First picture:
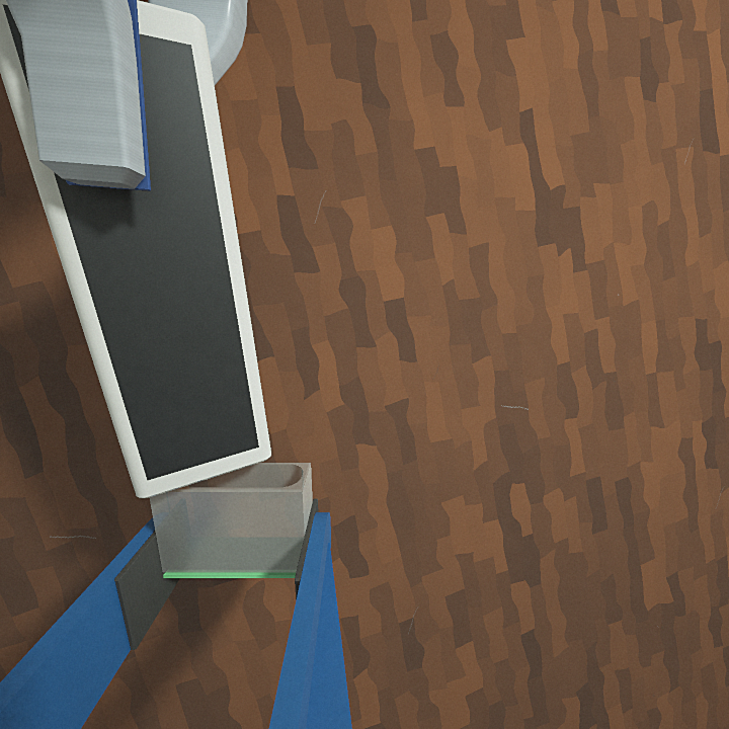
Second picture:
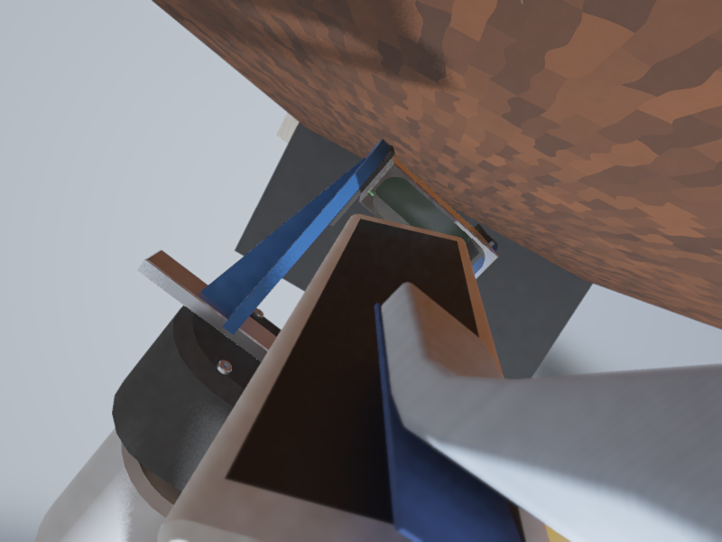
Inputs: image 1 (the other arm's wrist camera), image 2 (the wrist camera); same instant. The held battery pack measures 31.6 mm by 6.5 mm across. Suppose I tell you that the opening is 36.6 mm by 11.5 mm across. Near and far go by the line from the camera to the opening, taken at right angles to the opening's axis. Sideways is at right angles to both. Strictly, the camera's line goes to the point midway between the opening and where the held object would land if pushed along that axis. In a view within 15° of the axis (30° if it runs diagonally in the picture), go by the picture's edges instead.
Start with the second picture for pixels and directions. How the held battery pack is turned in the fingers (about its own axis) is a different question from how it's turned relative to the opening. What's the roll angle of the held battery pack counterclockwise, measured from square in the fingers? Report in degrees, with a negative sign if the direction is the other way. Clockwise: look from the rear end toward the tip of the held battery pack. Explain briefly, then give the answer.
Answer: Across its tip, its midline runs from [351, 223] to [461, 249]
Square in the fingers, that would run from [363, 199] to [447, 271]
So it's rolled about 29° counterclockwise
Answer: 29
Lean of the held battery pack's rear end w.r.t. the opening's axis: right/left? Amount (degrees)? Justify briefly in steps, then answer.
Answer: Tip at [406, 236]
50 mm back along its center line: [394, 325]
If it were straight, that would be at [422, 317]
The difference has a component of 29.2 px left
At about 6.2 px/mm, that's 29.2 / 6.2 = 4.7 mm
Its rear end leans asin(4.7 / 50) = 5° that way, so its tip points right
Answer: left, 5°
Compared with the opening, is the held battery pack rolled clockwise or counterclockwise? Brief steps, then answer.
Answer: Across its tip, its midline runs from [351, 223] to [461, 249]
Matched to the opening, that would run from [364, 199] to [446, 272]
So it's rolled about 29° counterclockwise
Answer: counterclockwise
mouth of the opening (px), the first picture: [235, 475]
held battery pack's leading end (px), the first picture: [209, 473]
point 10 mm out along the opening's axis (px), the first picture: [232, 441]
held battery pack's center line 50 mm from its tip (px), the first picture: [163, 270]
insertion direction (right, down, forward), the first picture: [0.00, 0.97, 0.24]
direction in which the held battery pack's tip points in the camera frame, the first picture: [0.05, 0.95, 0.32]
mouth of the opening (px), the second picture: [429, 229]
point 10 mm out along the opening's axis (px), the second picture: [433, 239]
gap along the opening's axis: 3.7 mm
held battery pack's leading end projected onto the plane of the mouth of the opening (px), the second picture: [405, 232]
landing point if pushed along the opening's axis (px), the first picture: [211, 485]
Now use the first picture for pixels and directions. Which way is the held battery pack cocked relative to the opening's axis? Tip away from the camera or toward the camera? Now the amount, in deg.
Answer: away, 3°
